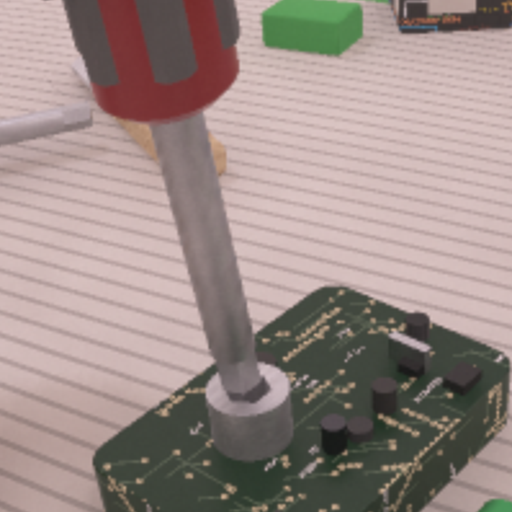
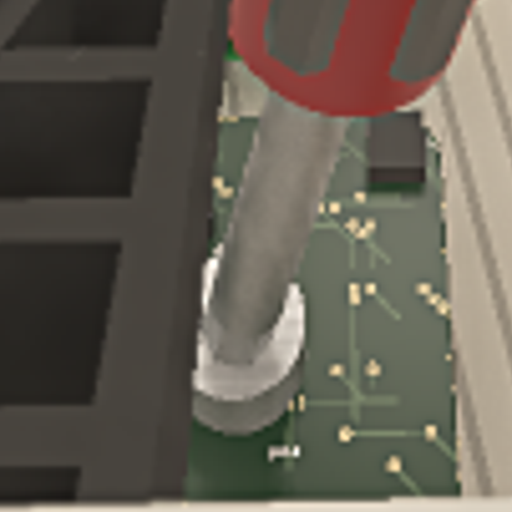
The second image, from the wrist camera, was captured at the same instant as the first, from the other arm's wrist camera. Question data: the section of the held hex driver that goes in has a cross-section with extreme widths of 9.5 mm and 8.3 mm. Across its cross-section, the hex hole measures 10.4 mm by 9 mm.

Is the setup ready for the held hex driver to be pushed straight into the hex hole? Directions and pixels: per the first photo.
Not yet. Tilt the held hex driver's tail end 5° right and 9° away from the camera, pivoting on its lower end. Twist it 8° counterclockwise, as seen from its tail end. Shift the held hex driver 1.2 mm right and 1.2 mm towards the camera. Then slide it straight in.
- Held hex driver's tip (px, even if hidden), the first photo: [240, 379]
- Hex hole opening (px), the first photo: [247, 388]
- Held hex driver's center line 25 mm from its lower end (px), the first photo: [219, 293]
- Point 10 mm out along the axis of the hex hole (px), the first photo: [243, 350]
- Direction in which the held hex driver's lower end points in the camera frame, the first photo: [0.13, 0.68, 0.72]
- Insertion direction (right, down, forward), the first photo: [0.06, 0.80, 0.59]
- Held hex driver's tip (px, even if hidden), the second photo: [236, 332]
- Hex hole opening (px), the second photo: [237, 323]
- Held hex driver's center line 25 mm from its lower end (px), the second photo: [266, 239]
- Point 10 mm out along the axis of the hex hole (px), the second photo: [234, 292]
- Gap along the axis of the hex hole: 1.6 mm
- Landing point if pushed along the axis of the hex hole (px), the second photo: [236, 337]
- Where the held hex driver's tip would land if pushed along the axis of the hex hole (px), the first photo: [241, 385]

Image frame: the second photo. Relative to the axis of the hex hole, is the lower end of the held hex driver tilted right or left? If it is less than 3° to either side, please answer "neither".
Left

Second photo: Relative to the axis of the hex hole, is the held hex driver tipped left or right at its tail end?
Right
